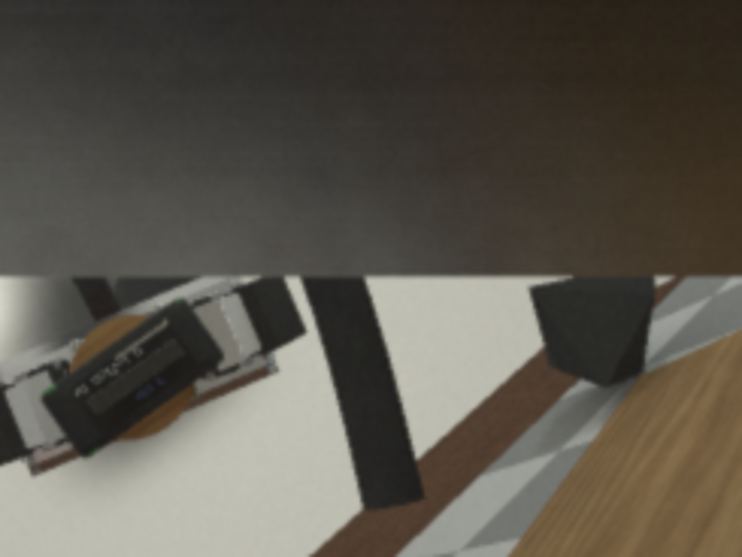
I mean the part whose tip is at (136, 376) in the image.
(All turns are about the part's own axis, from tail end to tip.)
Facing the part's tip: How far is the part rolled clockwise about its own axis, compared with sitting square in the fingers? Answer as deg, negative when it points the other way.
-12
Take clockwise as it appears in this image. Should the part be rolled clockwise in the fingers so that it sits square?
yes
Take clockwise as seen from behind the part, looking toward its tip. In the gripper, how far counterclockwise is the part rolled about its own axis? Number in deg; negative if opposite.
-12
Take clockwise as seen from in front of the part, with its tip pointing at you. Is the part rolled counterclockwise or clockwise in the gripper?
counterclockwise
